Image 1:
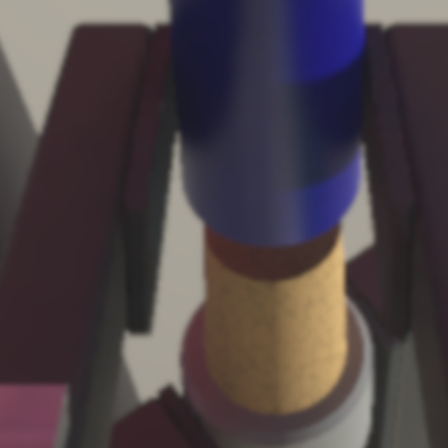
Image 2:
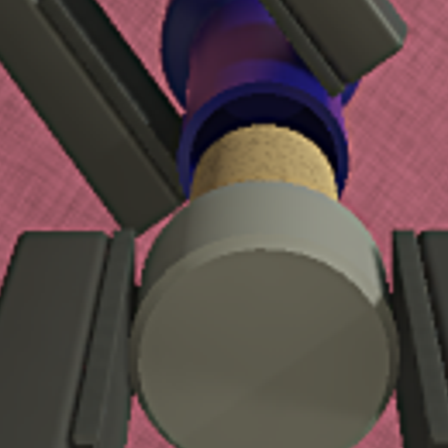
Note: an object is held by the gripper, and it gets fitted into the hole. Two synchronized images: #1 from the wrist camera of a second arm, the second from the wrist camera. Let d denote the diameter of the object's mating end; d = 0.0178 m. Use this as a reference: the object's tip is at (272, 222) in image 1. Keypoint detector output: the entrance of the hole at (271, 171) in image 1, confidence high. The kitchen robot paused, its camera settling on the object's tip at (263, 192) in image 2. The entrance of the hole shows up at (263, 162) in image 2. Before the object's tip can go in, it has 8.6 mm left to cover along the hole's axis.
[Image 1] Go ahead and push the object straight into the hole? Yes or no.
Yes. It's lined up and straight, so push it straight in.
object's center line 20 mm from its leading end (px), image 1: (275, 331)
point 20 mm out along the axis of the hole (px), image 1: (274, 286)
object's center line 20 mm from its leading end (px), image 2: (263, 276)
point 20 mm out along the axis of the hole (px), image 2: (263, 237)
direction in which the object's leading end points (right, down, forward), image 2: [-0.01, -0.22, 0.97]
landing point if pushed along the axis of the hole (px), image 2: (263, 163)
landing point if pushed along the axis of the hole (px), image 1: (270, 171)
